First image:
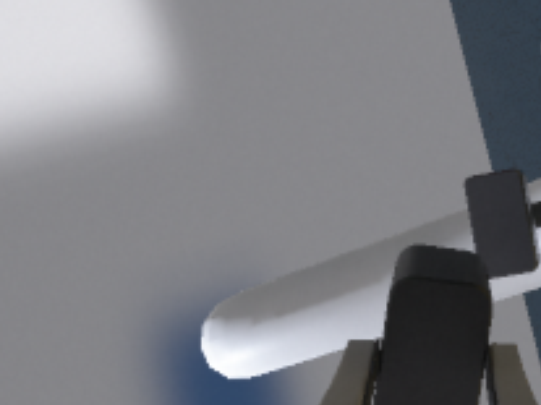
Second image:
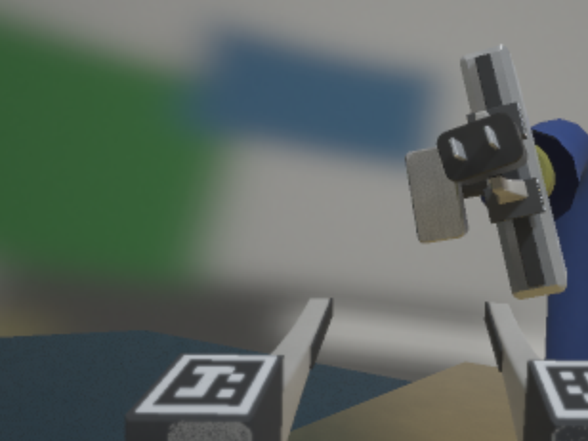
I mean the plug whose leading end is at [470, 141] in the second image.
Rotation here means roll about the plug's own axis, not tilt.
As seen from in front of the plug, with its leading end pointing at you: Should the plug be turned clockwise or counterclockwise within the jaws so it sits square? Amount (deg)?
Clockwise, 6 degrees
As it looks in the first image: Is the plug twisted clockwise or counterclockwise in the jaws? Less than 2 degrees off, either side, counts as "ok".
Clockwise
